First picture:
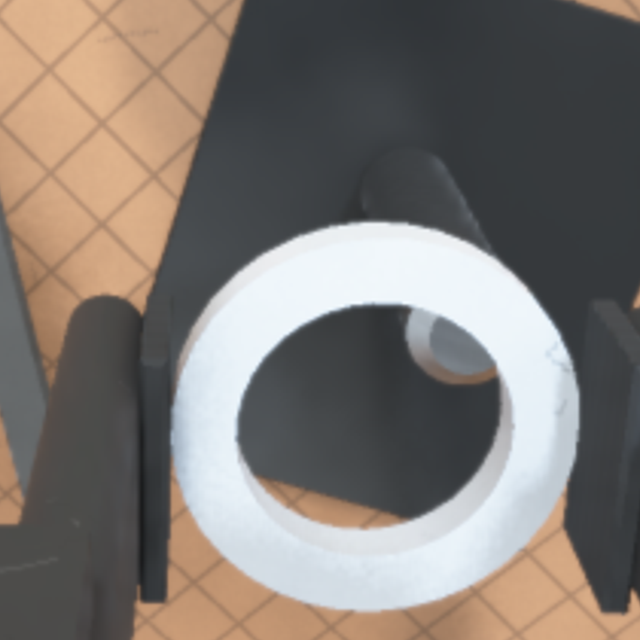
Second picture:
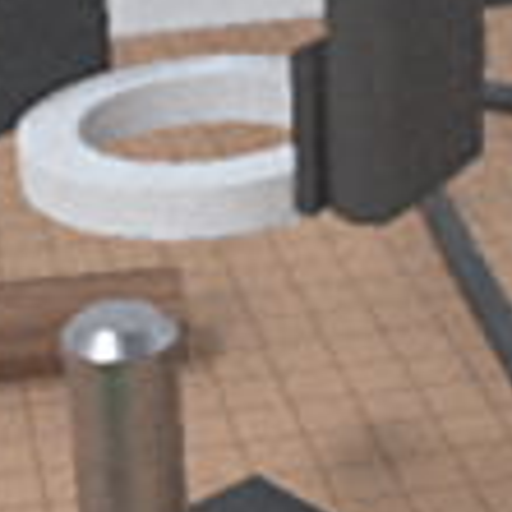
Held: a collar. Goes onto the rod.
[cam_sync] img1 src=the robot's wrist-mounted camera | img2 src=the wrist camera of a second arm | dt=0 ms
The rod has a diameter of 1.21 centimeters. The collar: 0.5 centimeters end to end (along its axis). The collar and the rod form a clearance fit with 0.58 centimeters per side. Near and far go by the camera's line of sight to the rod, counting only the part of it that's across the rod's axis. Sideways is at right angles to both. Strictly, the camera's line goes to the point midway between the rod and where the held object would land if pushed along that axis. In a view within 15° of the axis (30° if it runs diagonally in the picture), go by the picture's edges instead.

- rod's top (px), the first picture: (470, 337)
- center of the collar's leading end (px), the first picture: (366, 410)
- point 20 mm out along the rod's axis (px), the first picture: (507, 423)
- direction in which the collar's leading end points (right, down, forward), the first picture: [0.02, -0.35, 0.94]
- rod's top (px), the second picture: (118, 316)
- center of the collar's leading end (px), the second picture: (204, 165)
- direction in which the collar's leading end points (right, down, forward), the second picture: [0.11, 0.90, 0.43]
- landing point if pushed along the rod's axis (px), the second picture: (213, 344)
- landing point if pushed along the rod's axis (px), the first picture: (348, 330)
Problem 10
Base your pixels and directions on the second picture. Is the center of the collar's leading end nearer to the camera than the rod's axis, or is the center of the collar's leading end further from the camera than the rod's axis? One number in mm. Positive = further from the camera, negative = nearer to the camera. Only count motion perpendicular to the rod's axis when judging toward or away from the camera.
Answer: -8
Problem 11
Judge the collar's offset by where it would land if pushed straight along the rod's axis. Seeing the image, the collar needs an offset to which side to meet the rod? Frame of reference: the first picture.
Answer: The right
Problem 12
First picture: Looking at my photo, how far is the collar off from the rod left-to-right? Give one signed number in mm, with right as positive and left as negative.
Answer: -11 mm
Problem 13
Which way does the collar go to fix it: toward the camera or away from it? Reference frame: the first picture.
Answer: Away from the camera, 5 mm.
